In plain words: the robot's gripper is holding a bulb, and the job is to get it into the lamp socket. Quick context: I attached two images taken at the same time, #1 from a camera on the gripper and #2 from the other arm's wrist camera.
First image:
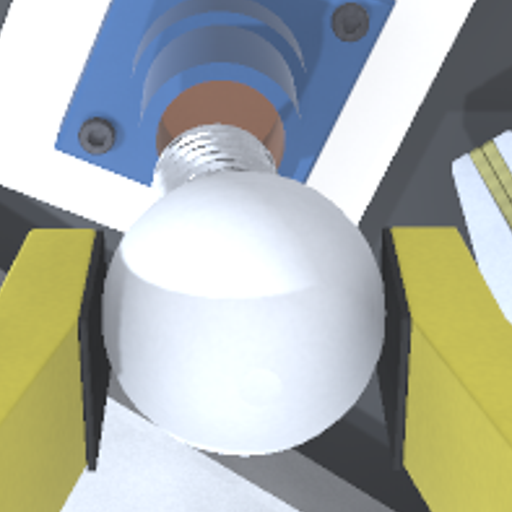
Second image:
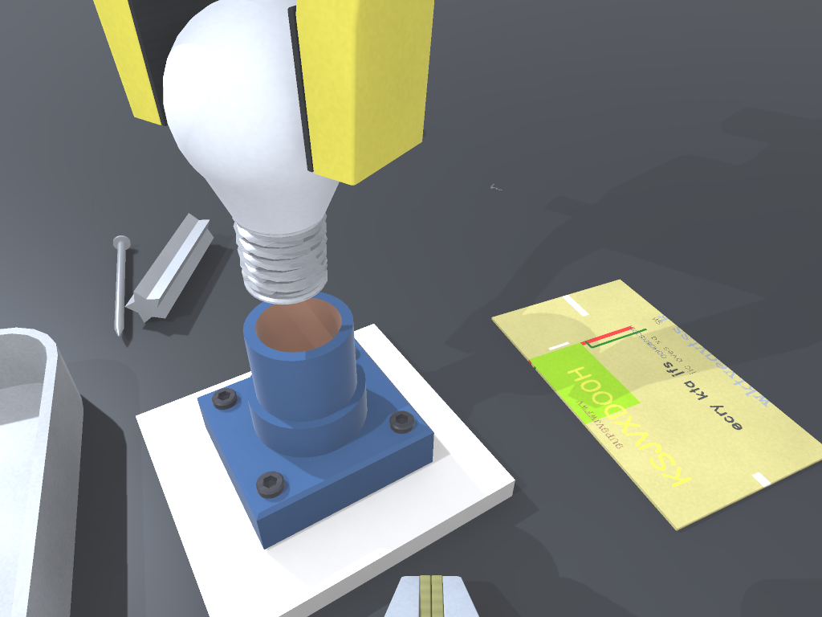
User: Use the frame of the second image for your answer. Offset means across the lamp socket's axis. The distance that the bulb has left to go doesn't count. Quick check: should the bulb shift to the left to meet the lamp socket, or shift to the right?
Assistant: It should shift to the right.

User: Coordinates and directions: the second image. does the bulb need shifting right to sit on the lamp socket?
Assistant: yes

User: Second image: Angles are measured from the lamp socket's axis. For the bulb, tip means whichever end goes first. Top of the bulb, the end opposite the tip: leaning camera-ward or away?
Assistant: Camera-ward

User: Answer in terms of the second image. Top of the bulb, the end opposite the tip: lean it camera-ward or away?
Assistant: Away

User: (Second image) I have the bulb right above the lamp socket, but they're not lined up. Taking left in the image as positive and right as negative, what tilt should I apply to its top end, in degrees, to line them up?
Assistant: 2°

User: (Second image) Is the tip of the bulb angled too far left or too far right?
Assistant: Too far left

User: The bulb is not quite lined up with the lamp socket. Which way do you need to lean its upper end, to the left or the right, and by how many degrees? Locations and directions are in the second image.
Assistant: To the left, 2°
